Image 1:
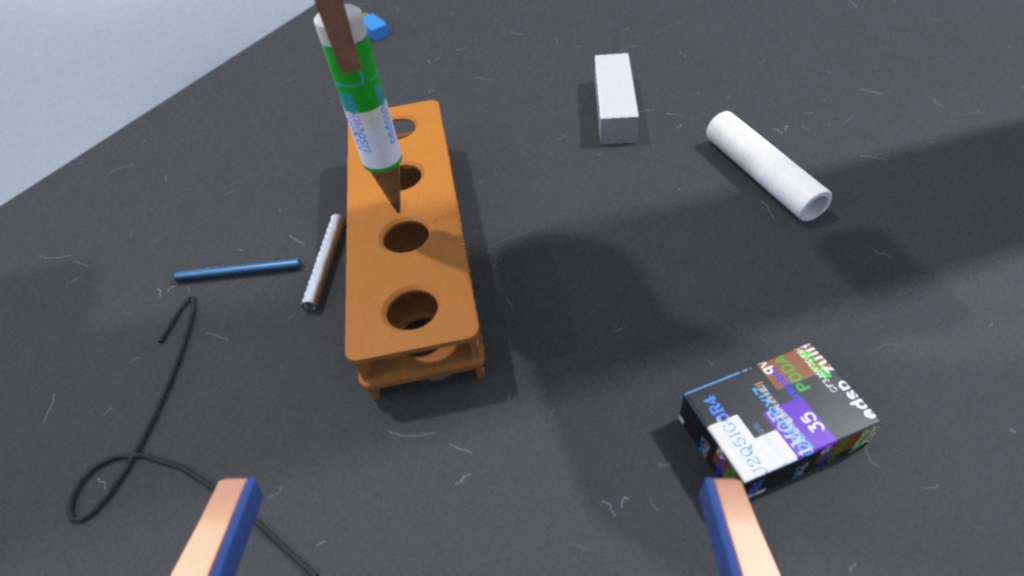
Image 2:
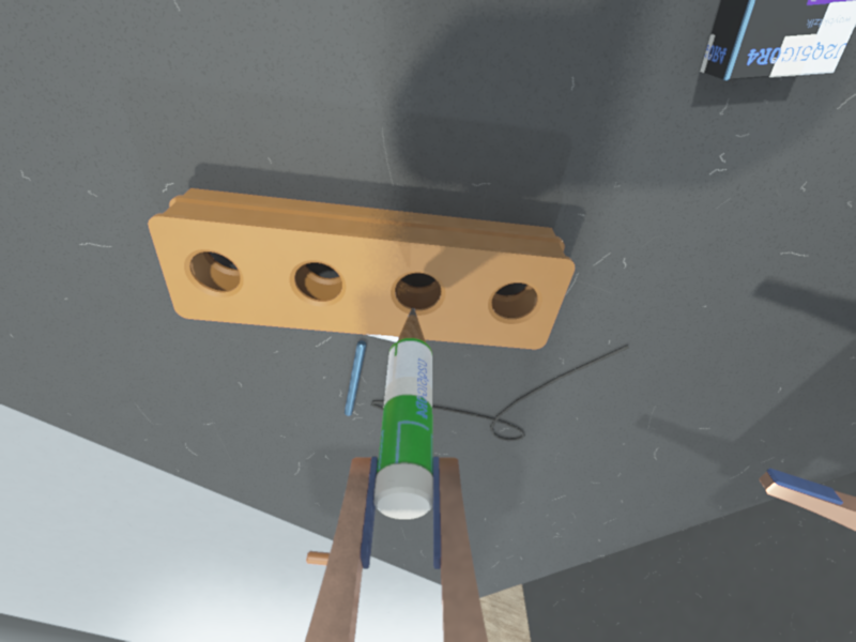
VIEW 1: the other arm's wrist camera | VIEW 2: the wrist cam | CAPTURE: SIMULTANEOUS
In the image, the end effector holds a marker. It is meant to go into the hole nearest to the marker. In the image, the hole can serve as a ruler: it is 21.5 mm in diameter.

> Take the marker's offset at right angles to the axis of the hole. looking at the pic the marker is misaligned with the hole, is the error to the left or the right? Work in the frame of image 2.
to the left
